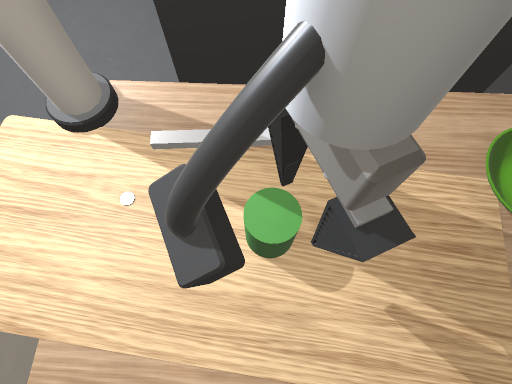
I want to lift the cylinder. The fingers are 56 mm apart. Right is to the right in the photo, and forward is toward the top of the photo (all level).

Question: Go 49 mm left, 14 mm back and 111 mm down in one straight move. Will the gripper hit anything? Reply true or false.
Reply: true
